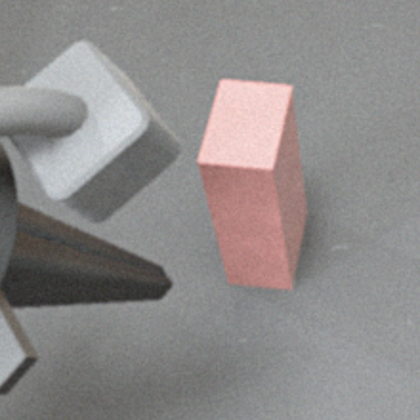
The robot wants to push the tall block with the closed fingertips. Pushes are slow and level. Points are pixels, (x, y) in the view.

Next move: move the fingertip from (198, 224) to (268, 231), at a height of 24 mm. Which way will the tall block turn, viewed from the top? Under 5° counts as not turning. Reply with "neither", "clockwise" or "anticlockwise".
anticlockwise
